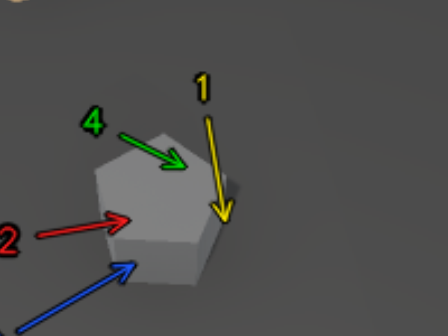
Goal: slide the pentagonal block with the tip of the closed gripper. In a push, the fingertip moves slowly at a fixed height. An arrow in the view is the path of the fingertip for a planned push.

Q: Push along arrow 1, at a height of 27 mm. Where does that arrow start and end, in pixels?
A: From (207, 118) to (225, 220)

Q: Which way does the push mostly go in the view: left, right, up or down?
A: down

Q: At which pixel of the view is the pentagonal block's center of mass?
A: (159, 214)

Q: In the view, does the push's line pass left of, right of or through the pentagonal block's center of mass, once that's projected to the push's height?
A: Right of it

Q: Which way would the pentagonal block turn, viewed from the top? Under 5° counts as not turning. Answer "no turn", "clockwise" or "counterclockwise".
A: clockwise
